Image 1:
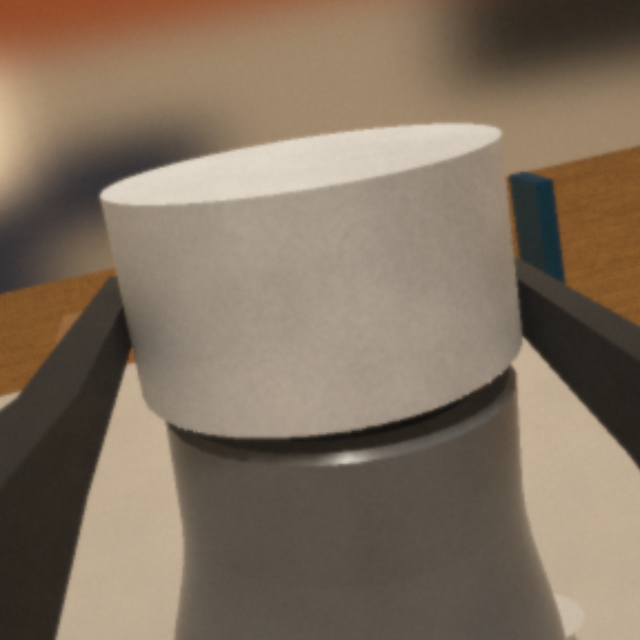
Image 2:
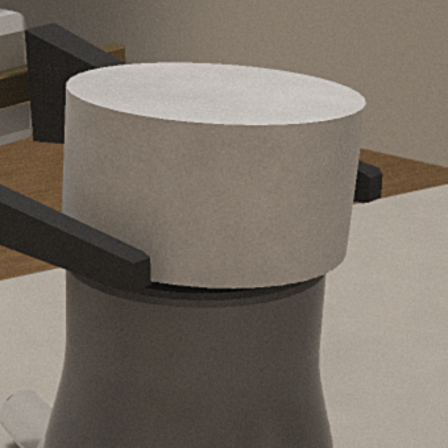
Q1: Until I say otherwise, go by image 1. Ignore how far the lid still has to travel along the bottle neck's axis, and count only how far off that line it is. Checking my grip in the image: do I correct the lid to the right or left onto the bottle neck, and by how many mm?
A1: Right, 0.8 mm
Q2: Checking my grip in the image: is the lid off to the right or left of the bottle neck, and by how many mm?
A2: Left, 0.8 mm
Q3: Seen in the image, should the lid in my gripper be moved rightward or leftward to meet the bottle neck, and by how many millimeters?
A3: Rightward, 0.8 mm
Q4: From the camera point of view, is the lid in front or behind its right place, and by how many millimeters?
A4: Behind, 1.3 mm
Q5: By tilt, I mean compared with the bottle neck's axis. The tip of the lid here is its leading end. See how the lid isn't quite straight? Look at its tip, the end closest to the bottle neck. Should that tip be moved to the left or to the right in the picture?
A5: Left
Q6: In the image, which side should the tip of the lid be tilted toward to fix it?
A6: Left
